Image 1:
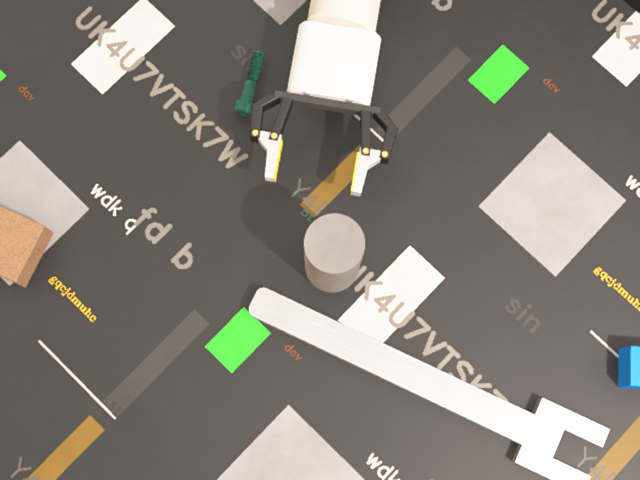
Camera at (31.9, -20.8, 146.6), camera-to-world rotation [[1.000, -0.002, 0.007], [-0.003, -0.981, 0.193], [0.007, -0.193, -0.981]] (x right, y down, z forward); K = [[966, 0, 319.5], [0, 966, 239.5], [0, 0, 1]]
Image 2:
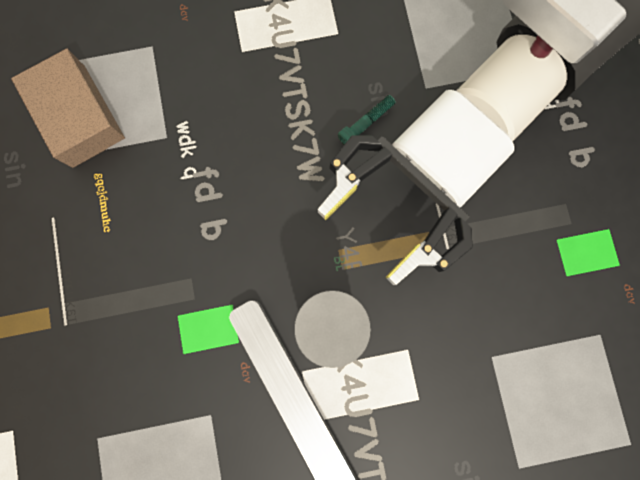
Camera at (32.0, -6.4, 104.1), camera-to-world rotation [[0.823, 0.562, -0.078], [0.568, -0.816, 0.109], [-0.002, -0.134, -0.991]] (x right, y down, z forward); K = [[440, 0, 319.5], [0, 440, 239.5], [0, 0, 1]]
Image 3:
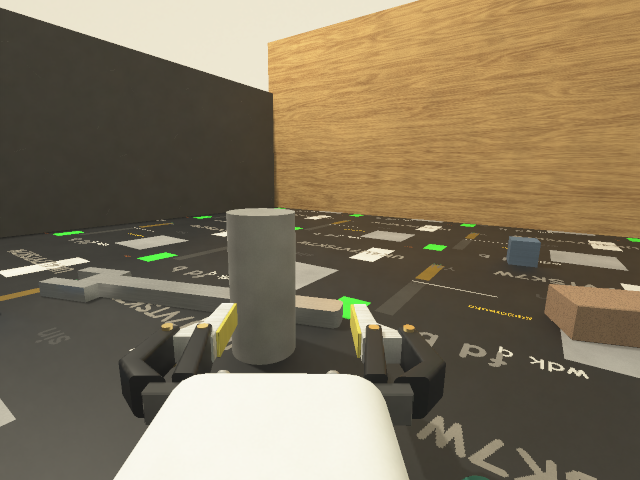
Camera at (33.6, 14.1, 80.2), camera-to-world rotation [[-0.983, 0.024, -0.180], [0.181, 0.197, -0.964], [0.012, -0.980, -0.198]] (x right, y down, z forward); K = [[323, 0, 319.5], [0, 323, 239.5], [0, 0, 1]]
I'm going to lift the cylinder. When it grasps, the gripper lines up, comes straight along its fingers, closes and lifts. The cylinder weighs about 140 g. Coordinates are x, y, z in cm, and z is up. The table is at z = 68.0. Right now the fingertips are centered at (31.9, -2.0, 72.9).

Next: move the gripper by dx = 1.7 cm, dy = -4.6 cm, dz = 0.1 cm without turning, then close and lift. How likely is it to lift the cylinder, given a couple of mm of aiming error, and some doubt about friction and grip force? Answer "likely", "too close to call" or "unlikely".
too close to call

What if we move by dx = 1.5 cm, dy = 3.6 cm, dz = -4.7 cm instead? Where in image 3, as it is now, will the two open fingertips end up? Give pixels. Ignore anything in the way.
(202, 448) and (336, 449)

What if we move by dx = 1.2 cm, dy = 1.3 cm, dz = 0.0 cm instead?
(211, 326) and (334, 327)
